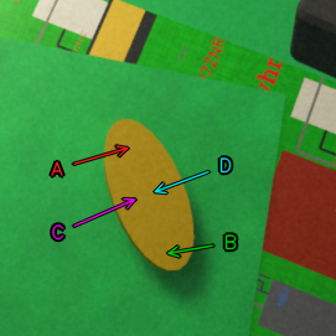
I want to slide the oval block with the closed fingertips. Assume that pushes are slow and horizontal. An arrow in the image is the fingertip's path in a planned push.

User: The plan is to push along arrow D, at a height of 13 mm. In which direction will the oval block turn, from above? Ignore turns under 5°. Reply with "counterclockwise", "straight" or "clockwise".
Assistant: straight
